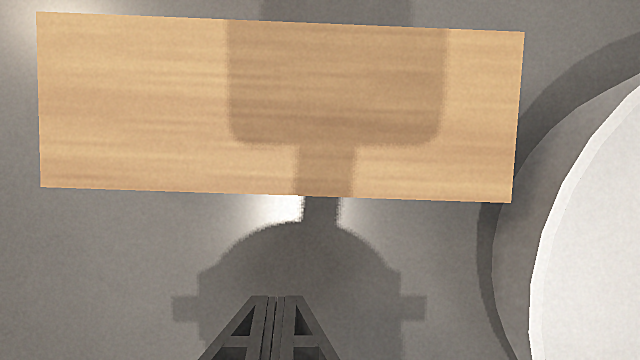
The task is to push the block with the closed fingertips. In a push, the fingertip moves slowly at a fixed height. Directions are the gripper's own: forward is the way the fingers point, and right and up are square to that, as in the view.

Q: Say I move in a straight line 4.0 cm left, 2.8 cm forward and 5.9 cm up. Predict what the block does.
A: It slides, and turns clockwise by about 30° (seen from above).
